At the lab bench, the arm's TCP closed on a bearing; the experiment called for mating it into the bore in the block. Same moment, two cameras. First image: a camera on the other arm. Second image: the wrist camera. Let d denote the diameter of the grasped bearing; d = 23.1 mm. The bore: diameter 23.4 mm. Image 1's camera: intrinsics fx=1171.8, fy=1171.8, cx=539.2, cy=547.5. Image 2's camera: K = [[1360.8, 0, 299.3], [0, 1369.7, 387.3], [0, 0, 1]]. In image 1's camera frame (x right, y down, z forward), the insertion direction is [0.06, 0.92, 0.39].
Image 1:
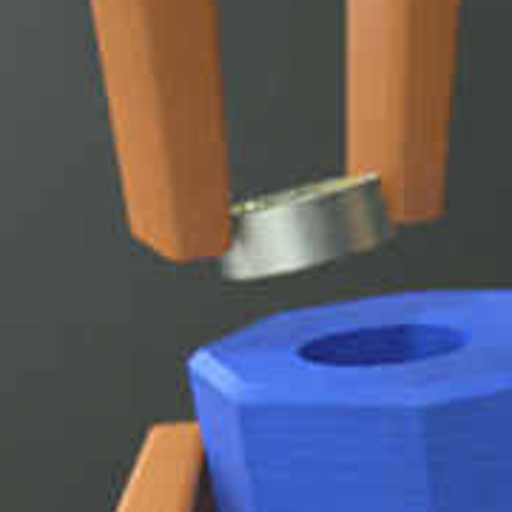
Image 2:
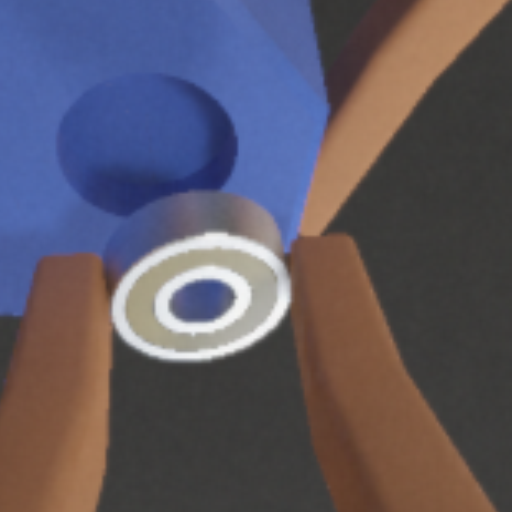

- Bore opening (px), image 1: (385, 344)
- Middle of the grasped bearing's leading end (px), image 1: (310, 254)
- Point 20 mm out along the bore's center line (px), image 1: (367, 187)
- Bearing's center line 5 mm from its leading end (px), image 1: (299, 216)
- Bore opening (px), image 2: (147, 150)
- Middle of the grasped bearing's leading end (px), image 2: (192, 256)
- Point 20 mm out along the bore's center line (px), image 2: (151, 253)
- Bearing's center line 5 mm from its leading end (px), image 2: (199, 285)
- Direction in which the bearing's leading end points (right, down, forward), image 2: [-0.21, -0.79, 0.58]
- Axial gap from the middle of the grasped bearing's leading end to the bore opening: 12 mm
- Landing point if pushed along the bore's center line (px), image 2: (188, 197)
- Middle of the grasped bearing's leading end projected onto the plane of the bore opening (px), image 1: (322, 342)

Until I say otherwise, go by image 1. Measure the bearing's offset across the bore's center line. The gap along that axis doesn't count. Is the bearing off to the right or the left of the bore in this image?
The left

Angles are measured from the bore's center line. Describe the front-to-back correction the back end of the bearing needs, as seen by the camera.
Leaning toward the camera

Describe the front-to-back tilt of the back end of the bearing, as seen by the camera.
Leaning away from the camera

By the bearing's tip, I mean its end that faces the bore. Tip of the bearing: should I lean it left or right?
Left.

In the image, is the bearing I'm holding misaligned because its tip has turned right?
Yes

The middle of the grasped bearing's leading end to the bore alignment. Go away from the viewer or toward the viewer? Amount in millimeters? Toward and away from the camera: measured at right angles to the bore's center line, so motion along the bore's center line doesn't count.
Toward, 5 mm

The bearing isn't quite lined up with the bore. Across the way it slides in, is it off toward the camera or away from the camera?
away
